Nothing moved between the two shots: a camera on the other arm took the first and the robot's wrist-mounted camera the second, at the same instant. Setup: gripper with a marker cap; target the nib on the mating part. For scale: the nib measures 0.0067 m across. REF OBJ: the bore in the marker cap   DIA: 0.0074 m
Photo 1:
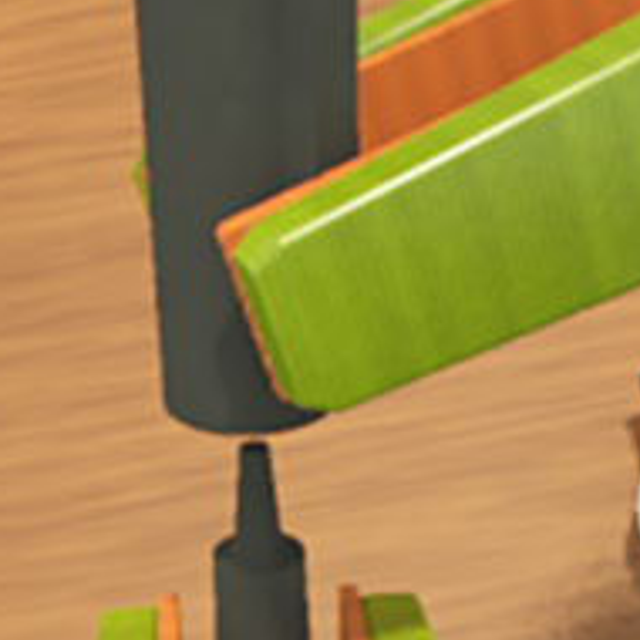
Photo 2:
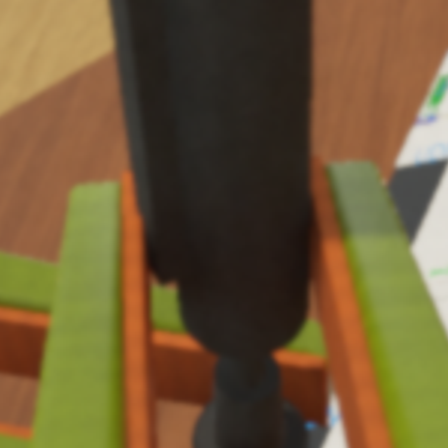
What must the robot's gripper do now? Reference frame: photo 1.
It's lined up and straight, so guide it straight on.
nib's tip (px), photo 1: (254, 446)
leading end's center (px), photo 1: (252, 401)
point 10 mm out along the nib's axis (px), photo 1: (247, 293)
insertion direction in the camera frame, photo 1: [0.05, 0.90, 0.44]
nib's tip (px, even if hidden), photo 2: (244, 325)
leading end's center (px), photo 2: (243, 305)
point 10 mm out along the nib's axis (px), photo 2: (241, 255)
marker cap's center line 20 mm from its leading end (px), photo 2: (236, 149)
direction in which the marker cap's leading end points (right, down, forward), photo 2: [0.07, 0.69, 0.72]
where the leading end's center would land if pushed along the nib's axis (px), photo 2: (244, 325)
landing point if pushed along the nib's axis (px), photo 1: (254, 446)
